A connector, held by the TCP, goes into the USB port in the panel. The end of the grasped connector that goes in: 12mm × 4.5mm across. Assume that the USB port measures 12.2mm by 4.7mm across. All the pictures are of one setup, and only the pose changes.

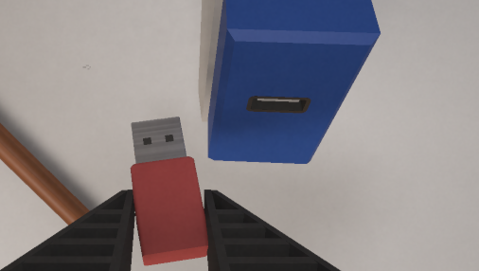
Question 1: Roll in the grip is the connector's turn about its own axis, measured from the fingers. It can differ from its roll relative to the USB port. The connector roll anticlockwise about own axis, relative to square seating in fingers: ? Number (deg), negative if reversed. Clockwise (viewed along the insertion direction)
0
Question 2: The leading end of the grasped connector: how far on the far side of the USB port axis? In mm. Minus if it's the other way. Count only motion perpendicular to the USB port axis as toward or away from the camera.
6.1
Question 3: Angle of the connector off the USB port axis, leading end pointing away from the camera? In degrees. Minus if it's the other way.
-2

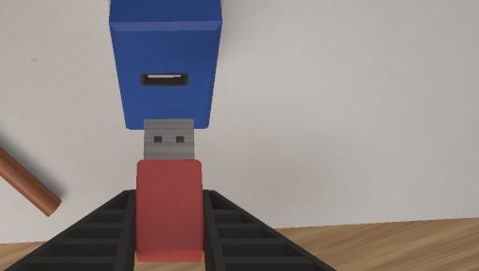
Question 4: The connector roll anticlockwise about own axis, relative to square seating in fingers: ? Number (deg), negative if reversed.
0
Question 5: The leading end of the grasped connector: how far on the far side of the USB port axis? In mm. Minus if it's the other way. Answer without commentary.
-13.2
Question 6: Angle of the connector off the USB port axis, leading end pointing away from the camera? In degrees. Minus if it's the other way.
0
